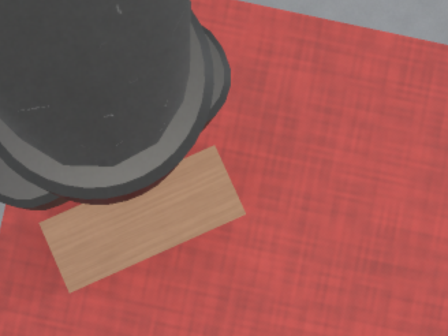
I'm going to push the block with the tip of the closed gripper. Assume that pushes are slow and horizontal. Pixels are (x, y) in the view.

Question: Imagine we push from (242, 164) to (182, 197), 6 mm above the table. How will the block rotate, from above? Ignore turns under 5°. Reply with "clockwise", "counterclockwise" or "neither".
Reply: neither
